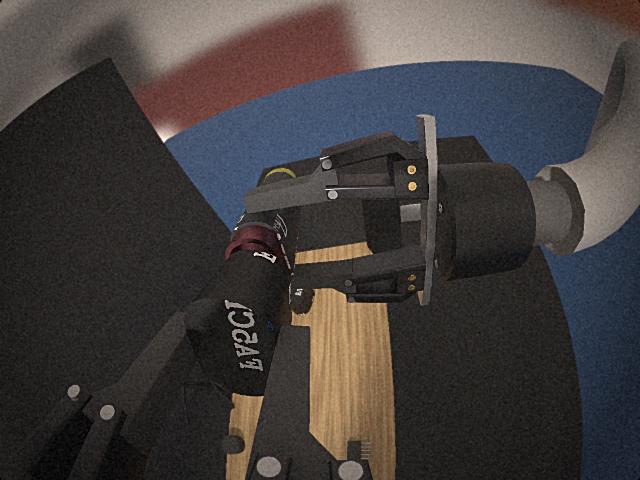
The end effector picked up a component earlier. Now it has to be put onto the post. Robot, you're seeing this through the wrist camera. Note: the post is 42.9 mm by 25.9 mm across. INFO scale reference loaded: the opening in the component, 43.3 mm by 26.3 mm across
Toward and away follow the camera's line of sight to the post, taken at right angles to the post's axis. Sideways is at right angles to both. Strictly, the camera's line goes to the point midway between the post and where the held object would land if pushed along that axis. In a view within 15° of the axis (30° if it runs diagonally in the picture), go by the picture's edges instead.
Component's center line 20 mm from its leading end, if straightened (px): [248, 334]
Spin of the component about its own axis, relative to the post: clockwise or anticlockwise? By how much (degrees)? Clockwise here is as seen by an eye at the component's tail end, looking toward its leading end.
Clockwise, 14°
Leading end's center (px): [257, 298]
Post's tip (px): [257, 275]
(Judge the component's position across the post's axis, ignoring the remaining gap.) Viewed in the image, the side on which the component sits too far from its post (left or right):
Right
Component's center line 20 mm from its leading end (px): [244, 328]
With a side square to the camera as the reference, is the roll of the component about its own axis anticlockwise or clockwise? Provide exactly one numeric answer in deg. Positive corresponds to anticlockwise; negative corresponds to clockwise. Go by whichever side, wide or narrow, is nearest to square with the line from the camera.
25
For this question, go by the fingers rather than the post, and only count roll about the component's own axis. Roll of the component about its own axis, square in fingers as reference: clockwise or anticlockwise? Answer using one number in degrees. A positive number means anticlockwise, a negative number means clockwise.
0
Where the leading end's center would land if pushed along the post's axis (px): [264, 272]
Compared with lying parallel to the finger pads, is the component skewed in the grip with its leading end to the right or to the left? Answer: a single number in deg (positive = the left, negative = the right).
0
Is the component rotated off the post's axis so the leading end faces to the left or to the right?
Right
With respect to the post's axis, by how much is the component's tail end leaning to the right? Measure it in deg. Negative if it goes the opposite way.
-6
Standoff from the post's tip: 0.0185 m
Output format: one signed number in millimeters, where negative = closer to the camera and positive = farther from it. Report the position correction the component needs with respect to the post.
2.8
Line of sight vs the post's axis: 41°
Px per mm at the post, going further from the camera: 1.5
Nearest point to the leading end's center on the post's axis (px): [249, 301]
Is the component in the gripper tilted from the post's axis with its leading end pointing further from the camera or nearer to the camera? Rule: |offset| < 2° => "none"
Further
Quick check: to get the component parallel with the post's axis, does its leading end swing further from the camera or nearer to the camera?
Nearer
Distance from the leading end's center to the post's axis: 0.0041 m
